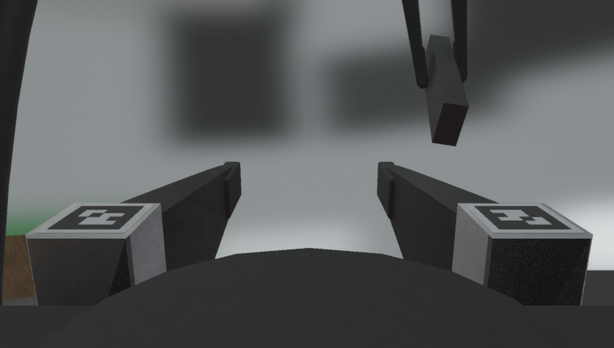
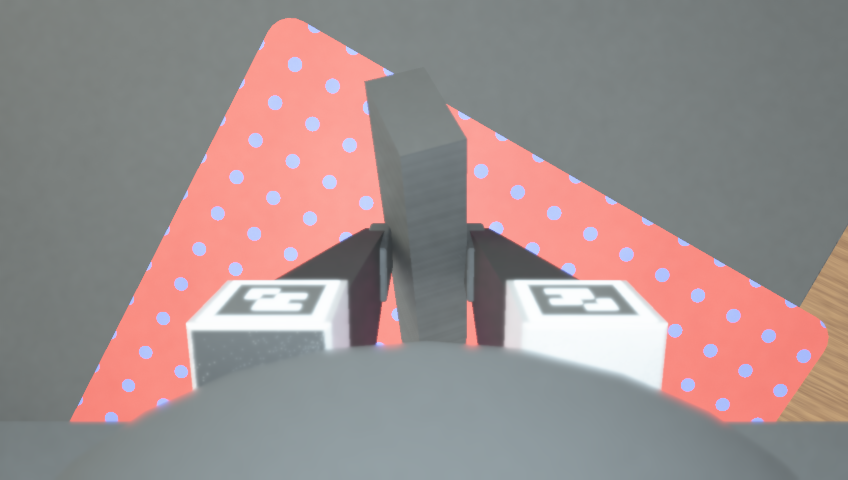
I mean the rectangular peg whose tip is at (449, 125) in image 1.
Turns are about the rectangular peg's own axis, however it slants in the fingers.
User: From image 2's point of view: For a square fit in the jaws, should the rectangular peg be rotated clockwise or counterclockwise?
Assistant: Clockwise
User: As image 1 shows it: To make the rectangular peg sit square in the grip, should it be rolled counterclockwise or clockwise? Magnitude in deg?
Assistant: 19° counterclockwise
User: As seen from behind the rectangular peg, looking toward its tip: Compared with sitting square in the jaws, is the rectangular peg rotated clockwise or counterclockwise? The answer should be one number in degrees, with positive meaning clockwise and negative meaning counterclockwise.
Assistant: -19
